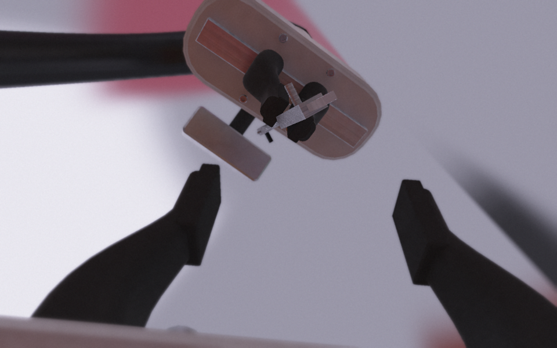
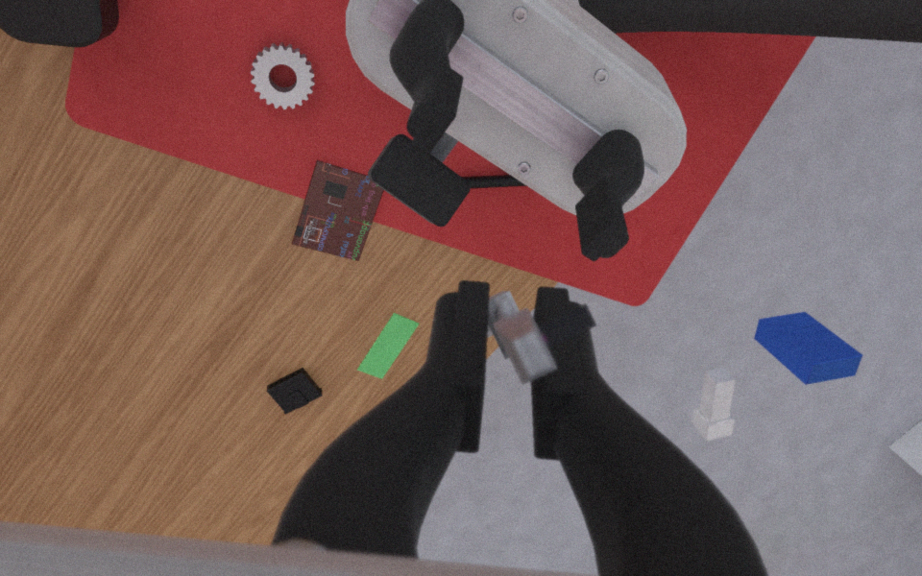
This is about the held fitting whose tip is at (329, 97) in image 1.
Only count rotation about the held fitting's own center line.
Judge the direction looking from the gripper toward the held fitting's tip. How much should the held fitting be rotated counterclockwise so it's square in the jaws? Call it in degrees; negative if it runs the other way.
-30.4
